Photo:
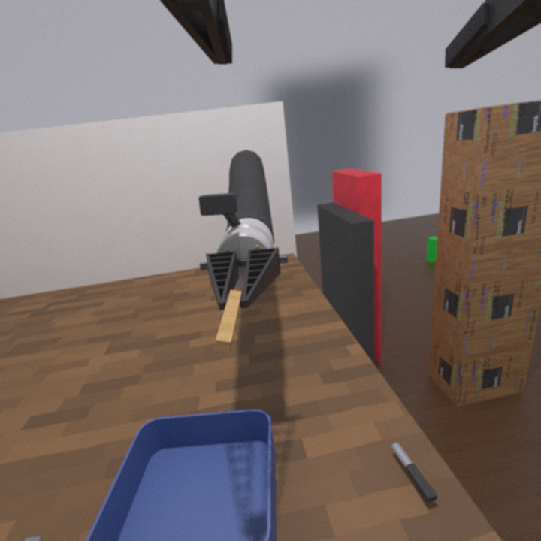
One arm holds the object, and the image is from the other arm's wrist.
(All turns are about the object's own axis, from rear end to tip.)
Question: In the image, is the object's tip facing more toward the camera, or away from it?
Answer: Toward
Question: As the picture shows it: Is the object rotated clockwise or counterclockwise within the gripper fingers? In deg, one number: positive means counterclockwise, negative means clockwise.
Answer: -13
